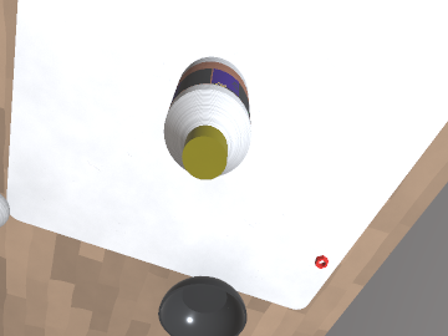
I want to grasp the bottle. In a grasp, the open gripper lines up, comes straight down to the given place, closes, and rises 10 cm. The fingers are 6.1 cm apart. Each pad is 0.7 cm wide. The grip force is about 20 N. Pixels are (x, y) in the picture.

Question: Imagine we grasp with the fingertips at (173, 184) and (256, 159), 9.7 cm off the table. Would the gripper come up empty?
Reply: Yes
